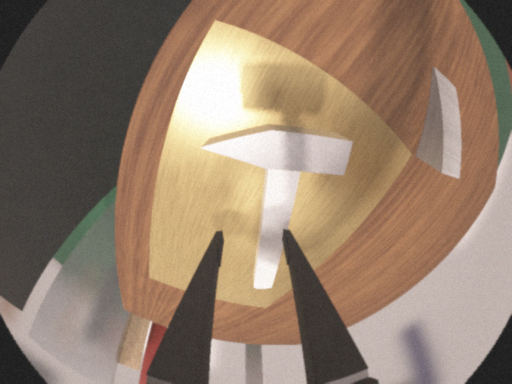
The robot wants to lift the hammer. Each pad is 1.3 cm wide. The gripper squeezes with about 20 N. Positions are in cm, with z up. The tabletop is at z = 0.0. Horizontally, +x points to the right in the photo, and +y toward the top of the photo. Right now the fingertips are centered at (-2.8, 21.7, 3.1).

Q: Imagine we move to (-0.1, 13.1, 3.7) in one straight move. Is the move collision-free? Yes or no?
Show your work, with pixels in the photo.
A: Path of the gripper's tip: (253, 235) to (277, 288)
Height above the table: 3.1 cm to 3.7 cm
Nothing is in the way.
Answer: Yes

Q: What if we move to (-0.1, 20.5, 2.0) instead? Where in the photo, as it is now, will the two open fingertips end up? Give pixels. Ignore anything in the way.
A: (256, 235) and (308, 232)
